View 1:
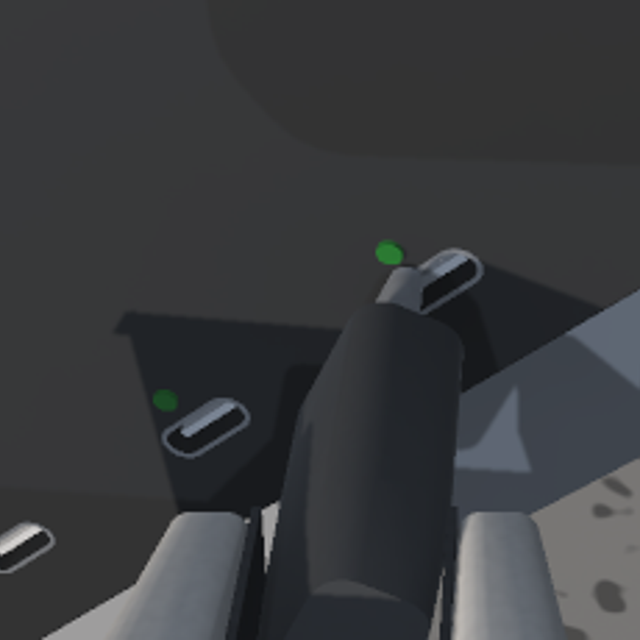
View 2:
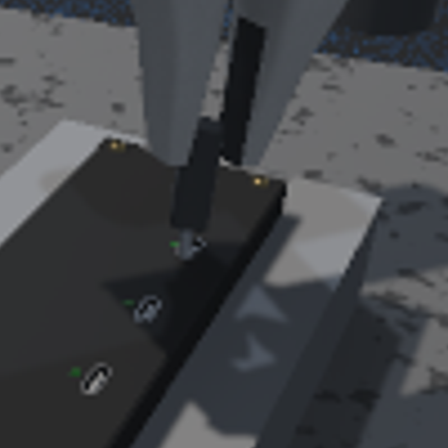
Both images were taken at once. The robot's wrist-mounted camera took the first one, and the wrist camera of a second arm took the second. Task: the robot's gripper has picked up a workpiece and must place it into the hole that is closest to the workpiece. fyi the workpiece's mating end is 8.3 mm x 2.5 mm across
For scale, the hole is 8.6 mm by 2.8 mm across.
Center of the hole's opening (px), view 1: (431, 284)
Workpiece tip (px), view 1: (390, 307)
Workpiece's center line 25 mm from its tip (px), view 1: (348, 611)
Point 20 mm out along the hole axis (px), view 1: (367, 542)
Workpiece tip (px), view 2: (183, 252)
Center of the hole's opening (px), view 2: (191, 249)
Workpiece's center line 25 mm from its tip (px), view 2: (201, 139)
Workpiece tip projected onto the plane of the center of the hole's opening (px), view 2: (182, 255)
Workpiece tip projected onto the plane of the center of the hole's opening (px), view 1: (393, 297)
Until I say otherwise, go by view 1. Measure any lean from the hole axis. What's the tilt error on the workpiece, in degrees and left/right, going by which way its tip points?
5.4° left
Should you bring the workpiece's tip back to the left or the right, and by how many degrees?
The right, 5.4°
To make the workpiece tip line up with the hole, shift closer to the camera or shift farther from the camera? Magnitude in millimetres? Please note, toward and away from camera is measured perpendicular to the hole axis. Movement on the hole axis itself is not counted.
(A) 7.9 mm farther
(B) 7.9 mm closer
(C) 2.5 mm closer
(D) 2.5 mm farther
C
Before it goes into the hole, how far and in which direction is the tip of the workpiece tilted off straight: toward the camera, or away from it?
9.9° away from the camera
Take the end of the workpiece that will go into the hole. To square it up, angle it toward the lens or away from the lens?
Toward the lens
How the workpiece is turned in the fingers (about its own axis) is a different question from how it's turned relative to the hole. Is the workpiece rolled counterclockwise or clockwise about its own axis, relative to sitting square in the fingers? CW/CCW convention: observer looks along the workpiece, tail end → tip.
Clockwise
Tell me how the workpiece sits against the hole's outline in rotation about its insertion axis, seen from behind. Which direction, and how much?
Counterclockwise, 19.5 degrees
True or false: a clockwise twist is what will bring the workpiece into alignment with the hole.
True
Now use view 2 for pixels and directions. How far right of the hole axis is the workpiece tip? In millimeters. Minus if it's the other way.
-1.7
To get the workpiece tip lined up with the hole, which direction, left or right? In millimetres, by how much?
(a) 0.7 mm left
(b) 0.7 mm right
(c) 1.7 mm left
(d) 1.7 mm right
d
